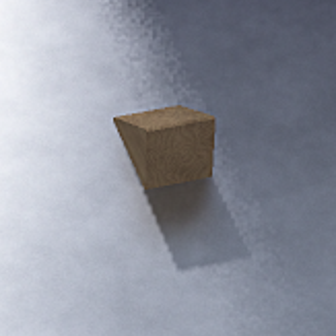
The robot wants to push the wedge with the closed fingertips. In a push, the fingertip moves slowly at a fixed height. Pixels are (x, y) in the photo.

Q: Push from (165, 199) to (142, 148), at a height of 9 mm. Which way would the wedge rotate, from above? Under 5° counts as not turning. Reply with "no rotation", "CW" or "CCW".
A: CW

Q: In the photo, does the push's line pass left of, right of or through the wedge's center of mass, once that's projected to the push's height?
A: Left of it

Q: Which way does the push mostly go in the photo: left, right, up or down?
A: up
